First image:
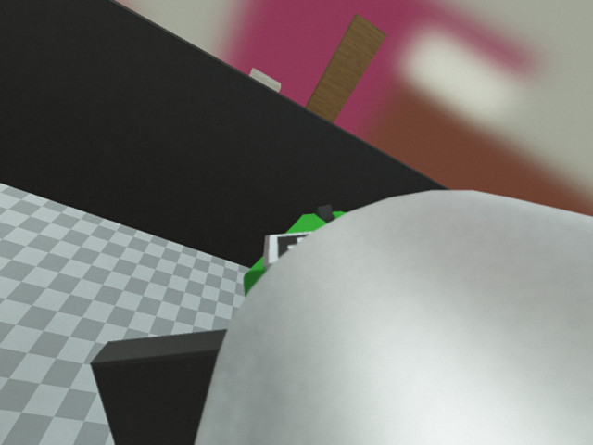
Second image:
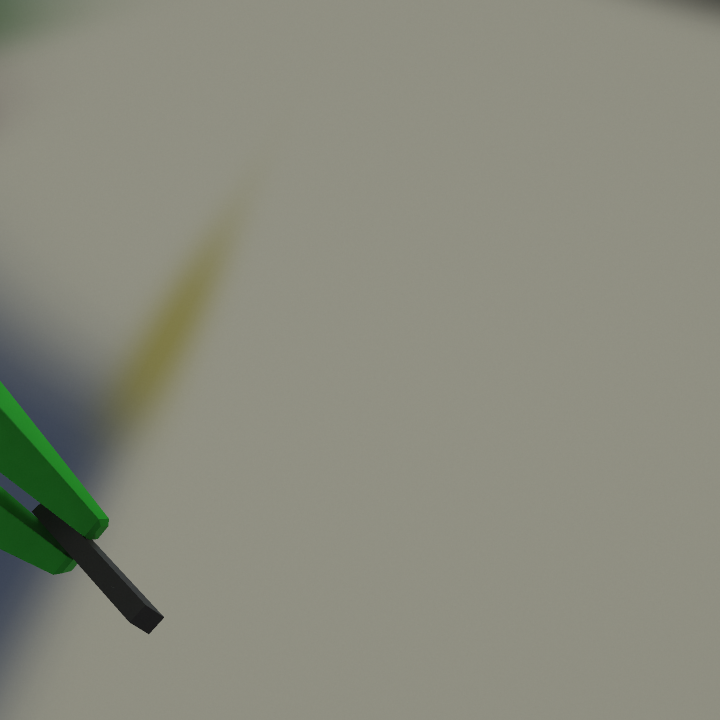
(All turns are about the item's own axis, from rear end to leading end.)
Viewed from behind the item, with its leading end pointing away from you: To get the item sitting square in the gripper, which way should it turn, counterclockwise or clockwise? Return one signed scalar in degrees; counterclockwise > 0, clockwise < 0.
-7
